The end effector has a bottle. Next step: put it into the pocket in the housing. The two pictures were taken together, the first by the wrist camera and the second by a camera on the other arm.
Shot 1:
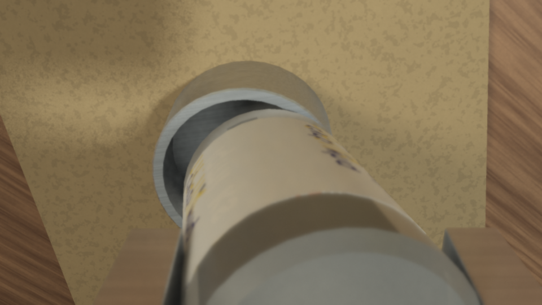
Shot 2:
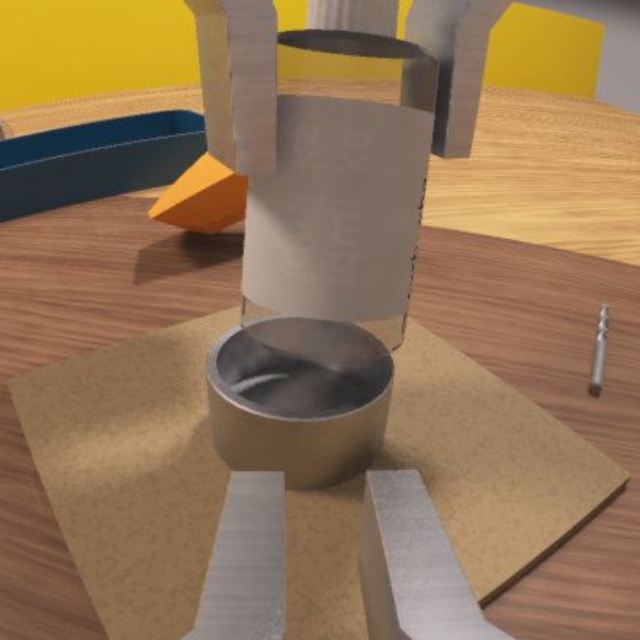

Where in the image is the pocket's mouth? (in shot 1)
(245, 177)

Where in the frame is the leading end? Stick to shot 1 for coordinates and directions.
(267, 188)

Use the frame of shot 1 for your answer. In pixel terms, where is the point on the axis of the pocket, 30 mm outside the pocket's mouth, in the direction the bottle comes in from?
(239, 254)

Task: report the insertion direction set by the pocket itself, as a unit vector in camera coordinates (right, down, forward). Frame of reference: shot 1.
[0.00, -0.44, 0.90]

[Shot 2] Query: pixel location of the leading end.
(321, 334)

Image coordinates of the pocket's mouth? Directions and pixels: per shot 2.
(300, 358)

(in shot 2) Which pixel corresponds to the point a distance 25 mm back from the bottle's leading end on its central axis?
(332, 227)

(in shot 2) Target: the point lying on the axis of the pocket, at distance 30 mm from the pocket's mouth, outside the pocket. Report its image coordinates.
(304, 237)

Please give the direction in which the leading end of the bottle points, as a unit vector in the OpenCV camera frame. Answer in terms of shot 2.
[-0.08, 0.90, 0.43]

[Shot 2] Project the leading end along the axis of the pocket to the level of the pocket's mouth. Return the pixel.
(320, 354)

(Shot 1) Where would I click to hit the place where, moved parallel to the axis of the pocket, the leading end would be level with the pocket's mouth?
(267, 177)

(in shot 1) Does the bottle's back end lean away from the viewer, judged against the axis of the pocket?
No

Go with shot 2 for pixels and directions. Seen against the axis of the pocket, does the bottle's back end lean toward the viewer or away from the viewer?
Away

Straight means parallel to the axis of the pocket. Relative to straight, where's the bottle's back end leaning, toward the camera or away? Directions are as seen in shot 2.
It's leaning away from the camera.

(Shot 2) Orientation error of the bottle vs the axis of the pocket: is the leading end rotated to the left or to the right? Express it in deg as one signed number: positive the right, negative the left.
-3

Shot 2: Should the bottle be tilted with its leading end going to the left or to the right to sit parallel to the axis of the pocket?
Right
